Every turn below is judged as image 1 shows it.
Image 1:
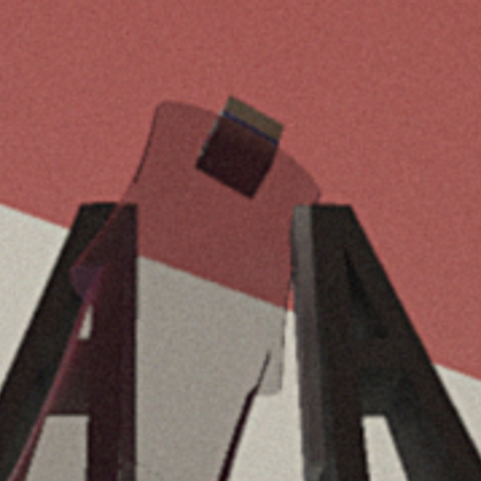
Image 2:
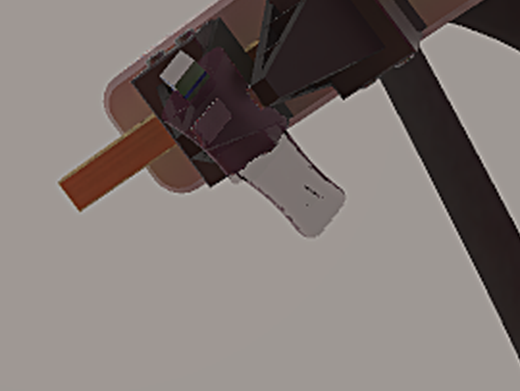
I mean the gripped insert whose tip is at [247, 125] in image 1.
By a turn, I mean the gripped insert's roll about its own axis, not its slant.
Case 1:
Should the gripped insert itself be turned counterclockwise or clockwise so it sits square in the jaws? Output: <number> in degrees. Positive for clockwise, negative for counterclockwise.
-27

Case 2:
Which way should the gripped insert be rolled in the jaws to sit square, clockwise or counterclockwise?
Counterclockwise
